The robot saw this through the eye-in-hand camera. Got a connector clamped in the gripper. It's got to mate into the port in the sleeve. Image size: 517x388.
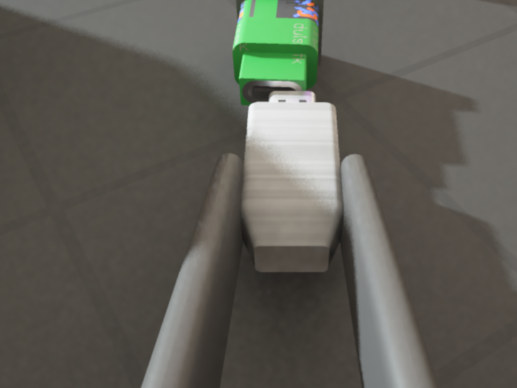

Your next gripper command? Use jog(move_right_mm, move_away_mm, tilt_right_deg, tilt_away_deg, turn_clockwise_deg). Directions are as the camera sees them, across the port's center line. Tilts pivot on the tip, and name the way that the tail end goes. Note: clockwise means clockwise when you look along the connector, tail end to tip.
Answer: jog(-3.6, 0.0, -2, 1, 0)
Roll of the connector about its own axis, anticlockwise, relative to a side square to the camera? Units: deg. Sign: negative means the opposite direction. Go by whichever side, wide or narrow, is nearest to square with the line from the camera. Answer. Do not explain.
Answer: 0
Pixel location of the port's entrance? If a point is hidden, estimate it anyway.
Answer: (272, 93)
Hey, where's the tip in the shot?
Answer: (292, 96)
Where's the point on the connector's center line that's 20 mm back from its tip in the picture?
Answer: (292, 173)
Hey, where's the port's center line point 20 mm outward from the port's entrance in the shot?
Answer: (264, 171)
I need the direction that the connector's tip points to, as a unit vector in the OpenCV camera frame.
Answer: [-0.01, -0.74, 0.67]
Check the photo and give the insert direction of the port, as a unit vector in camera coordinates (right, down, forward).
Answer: [0.03, -0.75, 0.66]
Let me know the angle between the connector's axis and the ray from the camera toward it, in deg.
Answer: 36
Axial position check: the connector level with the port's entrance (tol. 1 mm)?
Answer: yes
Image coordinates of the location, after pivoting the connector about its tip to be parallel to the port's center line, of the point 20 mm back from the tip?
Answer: (287, 174)
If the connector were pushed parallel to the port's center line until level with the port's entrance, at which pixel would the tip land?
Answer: (292, 95)
